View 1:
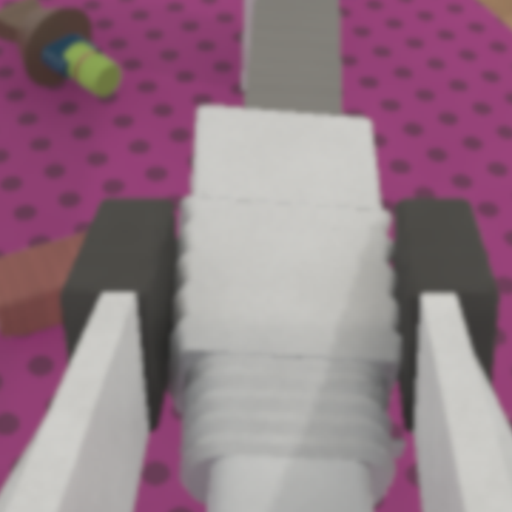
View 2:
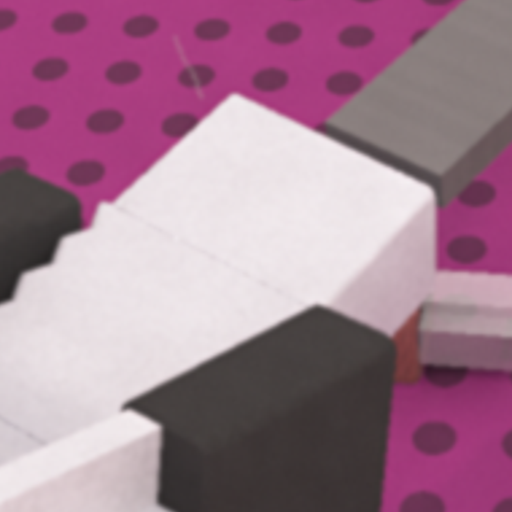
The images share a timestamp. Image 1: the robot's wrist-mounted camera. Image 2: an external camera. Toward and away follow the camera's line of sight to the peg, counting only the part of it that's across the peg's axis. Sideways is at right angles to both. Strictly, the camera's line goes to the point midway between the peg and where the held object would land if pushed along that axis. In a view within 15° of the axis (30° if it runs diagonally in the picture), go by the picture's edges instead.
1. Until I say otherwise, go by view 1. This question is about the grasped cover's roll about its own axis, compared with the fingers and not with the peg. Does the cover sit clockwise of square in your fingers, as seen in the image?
Yes
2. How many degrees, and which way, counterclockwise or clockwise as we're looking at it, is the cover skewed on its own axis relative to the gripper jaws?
8 degrees clockwise
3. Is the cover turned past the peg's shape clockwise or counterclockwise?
clockwise
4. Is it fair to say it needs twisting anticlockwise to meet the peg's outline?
Yes
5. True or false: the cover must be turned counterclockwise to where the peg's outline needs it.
True
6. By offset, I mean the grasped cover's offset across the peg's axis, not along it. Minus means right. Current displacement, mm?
2 mm
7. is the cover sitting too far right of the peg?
no
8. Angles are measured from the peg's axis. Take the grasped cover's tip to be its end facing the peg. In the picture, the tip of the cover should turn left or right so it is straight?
right
